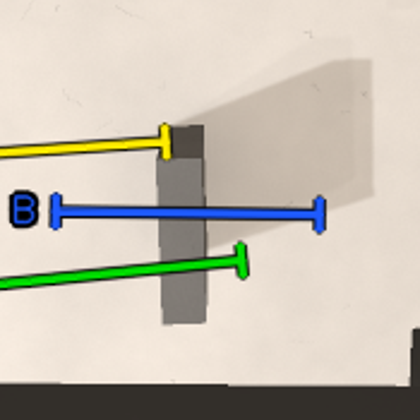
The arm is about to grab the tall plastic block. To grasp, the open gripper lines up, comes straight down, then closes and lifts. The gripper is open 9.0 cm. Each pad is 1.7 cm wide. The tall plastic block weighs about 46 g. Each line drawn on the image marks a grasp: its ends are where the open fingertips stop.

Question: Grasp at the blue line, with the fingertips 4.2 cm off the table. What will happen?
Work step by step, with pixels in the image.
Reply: Open fingertips: (55, 211) and (319, 214)
Way in: clear.
The fingers overlap it by 3.2 cm from their tips.
Width at the pads: 1.3 cm
Once gripped, the pads press on it head-on.
Weight: about 46 g
Center of mass: (185, 211), 0.1 cm horizontally from the middle of where it's gripped
The pads can hold that.
Answer: It's held firmly, and lifts cleanly.
